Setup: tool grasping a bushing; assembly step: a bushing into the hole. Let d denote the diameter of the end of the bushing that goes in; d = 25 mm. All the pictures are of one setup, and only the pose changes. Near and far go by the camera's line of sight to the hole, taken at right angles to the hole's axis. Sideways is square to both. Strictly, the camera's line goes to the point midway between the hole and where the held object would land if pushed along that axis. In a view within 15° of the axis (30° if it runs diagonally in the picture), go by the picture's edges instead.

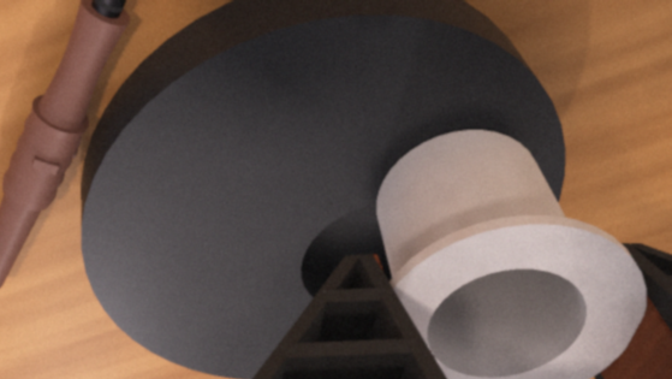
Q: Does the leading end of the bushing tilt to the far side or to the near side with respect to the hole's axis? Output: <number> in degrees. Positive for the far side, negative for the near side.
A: 8.7

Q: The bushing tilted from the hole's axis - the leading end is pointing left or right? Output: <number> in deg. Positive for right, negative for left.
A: 3.7

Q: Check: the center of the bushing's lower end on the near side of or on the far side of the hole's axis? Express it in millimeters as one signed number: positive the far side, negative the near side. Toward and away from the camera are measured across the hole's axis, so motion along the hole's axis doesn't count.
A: -11.3
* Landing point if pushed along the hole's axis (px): [447, 182]
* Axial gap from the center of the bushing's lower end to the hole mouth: 4.2 mm

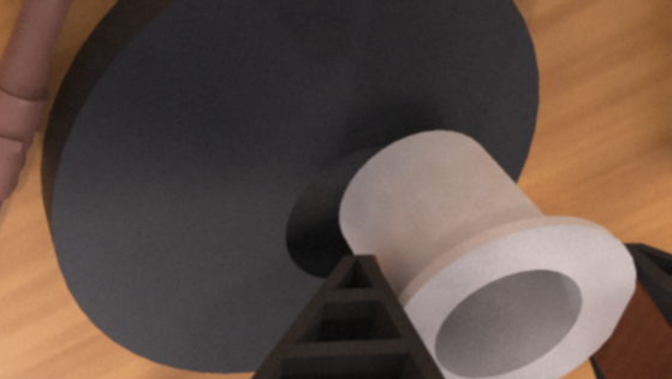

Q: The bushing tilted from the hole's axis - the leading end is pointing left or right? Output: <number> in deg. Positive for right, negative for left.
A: 3.3

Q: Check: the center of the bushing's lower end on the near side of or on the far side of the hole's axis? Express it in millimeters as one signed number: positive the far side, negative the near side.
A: -1.9
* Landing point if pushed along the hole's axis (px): [397, 180]
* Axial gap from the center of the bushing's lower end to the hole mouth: 5.8 mm

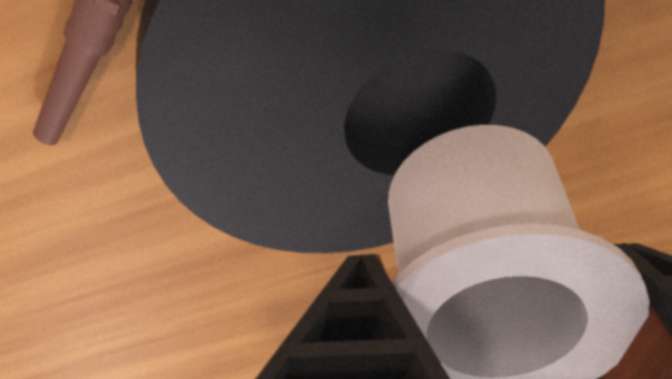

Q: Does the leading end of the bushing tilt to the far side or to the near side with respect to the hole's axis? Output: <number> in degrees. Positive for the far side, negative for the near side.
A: 5.3

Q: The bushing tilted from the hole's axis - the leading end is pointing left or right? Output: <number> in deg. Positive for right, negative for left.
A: 5.8

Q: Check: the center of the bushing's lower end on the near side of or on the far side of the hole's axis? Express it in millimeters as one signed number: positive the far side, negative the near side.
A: -4.5
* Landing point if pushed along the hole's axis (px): [424, 93]
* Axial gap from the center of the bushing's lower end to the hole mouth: 29.5 mm

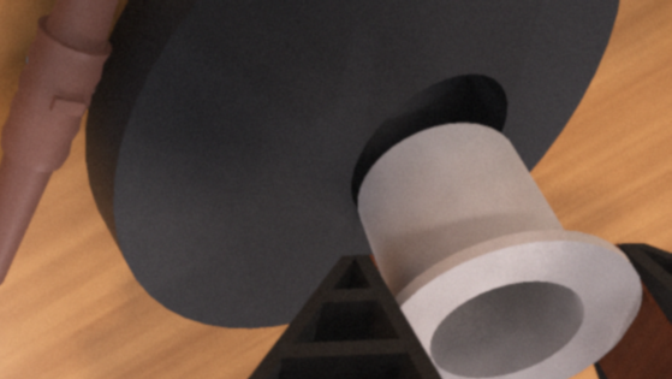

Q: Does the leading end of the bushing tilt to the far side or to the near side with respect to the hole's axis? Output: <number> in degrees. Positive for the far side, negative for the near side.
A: 14.3

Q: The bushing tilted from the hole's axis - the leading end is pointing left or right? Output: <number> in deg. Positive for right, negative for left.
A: 11.7

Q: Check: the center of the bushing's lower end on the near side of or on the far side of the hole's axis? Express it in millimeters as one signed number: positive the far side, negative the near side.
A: 3.2
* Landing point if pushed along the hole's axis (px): [421, 173]
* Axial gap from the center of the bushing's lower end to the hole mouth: 4.1 mm
